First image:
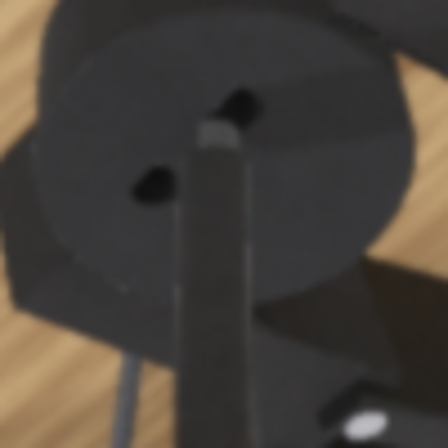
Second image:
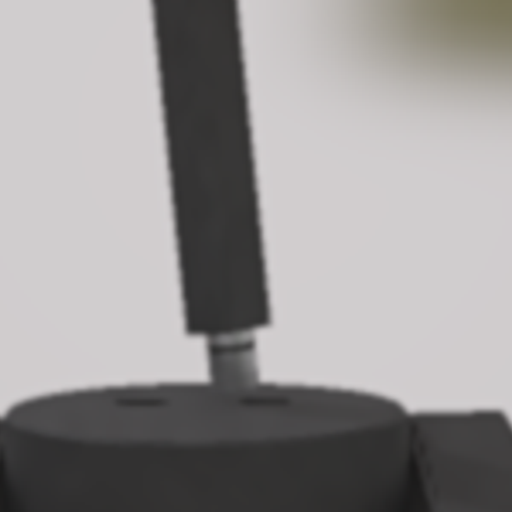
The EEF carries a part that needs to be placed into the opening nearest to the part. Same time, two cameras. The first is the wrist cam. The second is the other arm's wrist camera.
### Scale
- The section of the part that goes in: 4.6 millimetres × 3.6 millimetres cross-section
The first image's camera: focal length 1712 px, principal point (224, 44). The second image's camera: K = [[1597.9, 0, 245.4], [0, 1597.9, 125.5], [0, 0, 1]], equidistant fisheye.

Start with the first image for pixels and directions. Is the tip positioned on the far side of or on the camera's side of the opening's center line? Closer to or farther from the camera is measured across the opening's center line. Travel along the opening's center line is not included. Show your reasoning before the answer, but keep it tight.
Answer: The first image: tip at (214, 137), opening at (234, 110)
The second image: tip at (235, 388), opening at (267, 400)
Let g be the gap along the axis, d the offset away from the first image's camera, and s the offset to the right in the first image
s ≈ -2.1 mm
In the first image it looks 2.3 mm out along the axis: 0.61 g + 0.79 d + 0.01 s = 2.3
In the second image it looks 1.1 mm out along the axis: 0.99 g - 0.11 d - 0.1 s = 1.1
Solving: g = 1.1 mm, d = 2.1 mm
Answer: far side
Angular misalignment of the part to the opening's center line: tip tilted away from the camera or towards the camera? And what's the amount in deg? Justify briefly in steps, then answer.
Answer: If it were straight, the part would be seen about 38° from end-on
It's seen about 42° from end-on
Its back end leans 42 - 38 = 4° away from the camera, so its tip points towards the camera
Answer: 4° towards
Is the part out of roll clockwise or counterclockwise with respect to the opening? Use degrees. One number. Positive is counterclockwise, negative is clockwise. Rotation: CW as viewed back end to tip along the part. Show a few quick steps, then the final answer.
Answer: Across its tip, its midline runs from (194, 138) to (234, 137)
Matched to the opening, that would run from (199, 128) to (229, 147)
So it's rolled about 44° counterclockwise
Answer: 44
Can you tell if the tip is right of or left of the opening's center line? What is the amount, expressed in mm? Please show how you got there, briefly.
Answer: Tip at (214, 137), opening at (234, 110)
Gap along the axis ≈ 1.1 mm
Pushed straight in, it lands at (213, 130)
Its miss has a component of 23.1 px left
Scale that way ≈ 11.11 px/mm
Offset = 23.1 / 11.11 = 2.1 mm
Answer: 2.1 mm left
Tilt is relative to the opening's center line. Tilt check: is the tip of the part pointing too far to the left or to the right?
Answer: right
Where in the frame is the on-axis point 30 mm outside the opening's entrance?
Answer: (263, 351)
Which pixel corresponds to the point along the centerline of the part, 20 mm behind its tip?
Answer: (213, 304)
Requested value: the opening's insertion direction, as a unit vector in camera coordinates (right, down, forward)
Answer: [-0.07, -0.57, 0.82]
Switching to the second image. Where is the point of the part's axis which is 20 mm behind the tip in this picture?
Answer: (212, 167)
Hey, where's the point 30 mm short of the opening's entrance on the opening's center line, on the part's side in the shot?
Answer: (265, 67)
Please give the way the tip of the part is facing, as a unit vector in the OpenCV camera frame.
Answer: [0.10, 0.99, -0.03]
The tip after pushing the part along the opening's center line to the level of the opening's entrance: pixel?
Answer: (235, 401)
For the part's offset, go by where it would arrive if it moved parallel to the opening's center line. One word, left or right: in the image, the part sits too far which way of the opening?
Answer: left
